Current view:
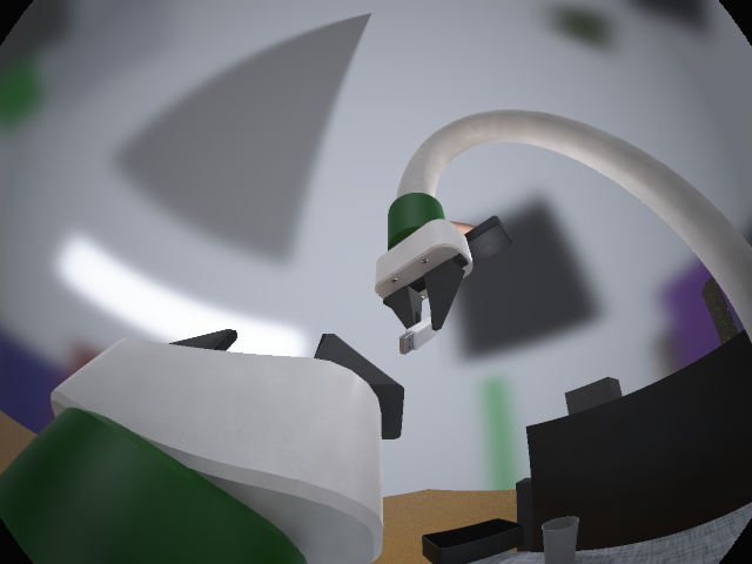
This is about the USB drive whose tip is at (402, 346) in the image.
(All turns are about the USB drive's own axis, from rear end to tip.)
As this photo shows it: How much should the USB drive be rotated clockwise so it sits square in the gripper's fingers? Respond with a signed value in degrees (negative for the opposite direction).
-28.5

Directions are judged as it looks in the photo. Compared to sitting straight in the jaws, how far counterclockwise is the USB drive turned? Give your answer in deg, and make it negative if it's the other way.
-28.5

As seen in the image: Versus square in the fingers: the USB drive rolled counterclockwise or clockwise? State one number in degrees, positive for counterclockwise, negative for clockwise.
-28.5

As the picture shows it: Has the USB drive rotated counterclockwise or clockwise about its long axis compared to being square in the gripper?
clockwise
